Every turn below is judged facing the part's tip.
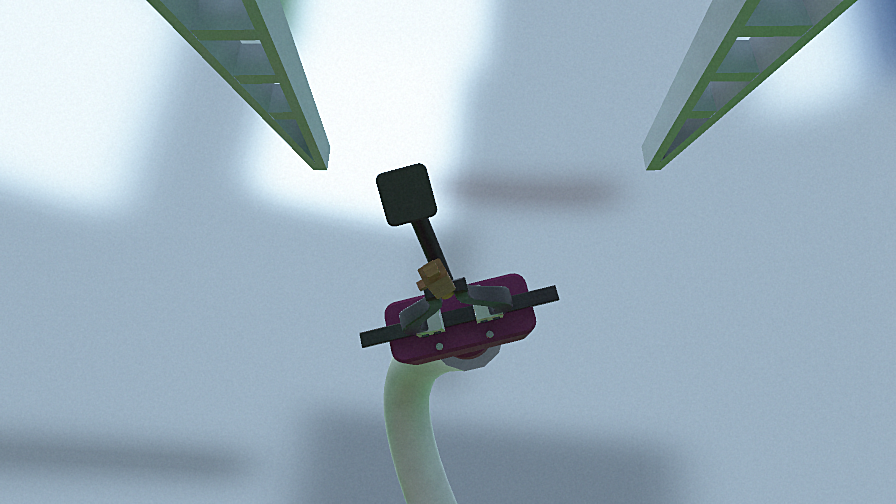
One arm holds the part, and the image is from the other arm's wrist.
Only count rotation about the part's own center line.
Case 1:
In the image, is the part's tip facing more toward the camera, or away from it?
toward
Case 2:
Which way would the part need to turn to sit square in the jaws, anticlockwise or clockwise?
clockwise
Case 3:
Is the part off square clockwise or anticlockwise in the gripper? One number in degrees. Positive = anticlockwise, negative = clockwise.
15
